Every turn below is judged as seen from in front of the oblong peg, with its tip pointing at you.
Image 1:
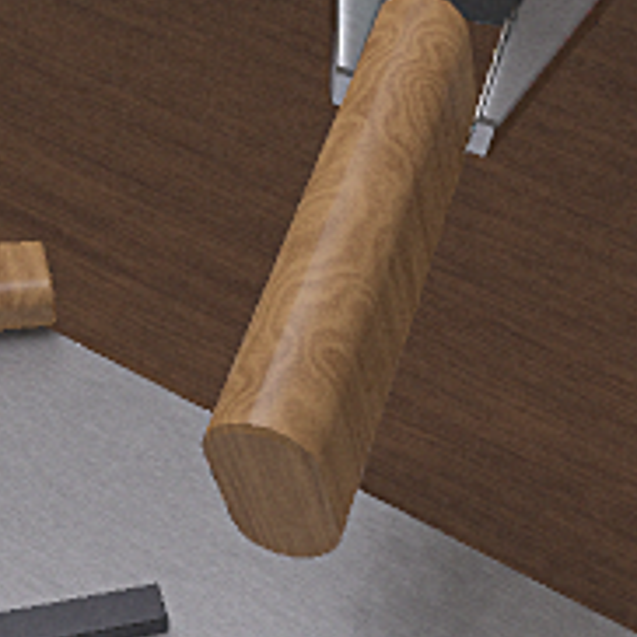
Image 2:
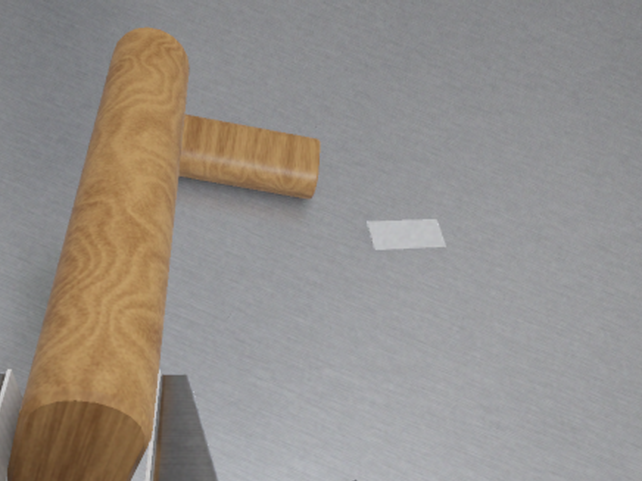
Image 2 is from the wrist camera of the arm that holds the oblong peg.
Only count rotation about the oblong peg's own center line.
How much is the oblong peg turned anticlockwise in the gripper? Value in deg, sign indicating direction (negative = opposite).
20

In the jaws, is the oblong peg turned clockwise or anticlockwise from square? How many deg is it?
20° anticlockwise
